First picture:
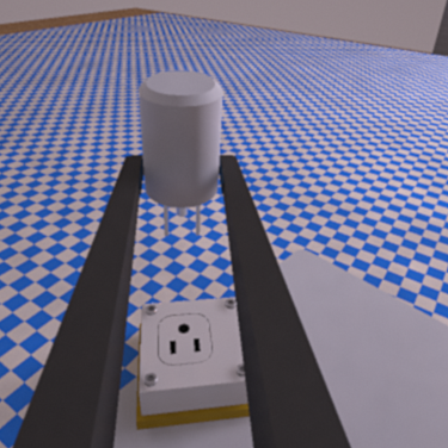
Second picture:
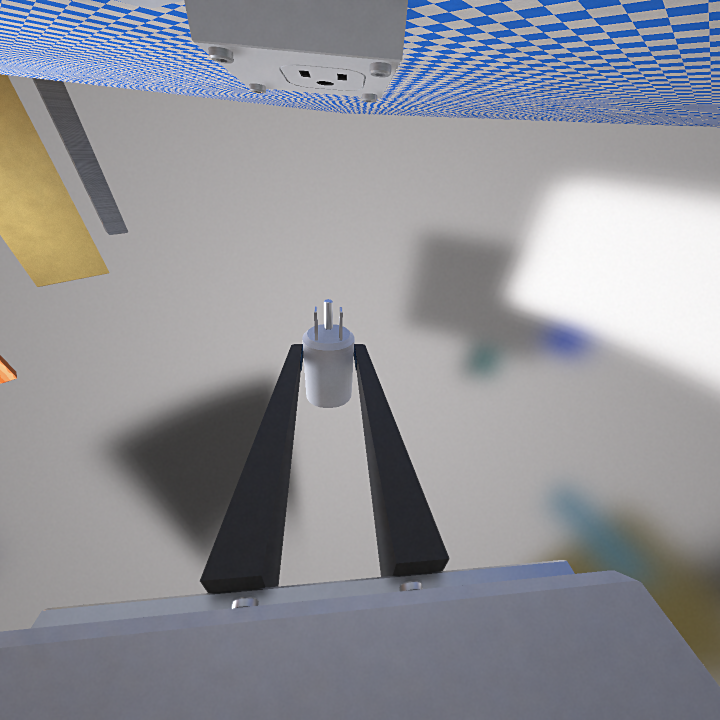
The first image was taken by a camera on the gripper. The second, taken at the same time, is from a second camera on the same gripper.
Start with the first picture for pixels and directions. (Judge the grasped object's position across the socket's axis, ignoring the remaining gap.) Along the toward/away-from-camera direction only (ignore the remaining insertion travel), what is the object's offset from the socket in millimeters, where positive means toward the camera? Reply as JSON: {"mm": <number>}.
{"mm": 3.7}
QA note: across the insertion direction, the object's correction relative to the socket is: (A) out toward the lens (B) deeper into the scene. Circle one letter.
B
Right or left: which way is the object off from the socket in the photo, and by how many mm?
Left, 0.7 mm
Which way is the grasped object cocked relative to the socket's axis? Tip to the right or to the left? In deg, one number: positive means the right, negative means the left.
0
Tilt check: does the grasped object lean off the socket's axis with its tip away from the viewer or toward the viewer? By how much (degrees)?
0°
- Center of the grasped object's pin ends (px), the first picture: [182, 222]
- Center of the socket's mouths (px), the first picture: [184, 337]
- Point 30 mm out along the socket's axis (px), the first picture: [184, 301]
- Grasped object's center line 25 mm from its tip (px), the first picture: [181, 173]
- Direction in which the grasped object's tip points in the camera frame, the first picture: [-0.05, 0.83, 0.56]
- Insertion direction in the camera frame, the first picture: [-0.05, 0.83, 0.56]
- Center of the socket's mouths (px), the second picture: [324, 79]
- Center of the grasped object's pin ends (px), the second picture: [328, 305]
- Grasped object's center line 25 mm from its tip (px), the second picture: [328, 346]
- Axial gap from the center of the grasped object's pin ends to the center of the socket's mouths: 84.9 mm
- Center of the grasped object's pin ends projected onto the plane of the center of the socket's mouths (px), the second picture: [326, 76]
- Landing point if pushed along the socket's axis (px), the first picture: [183, 343]
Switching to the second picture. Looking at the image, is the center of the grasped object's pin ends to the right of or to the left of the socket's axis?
Right
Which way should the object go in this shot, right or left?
It should go left.
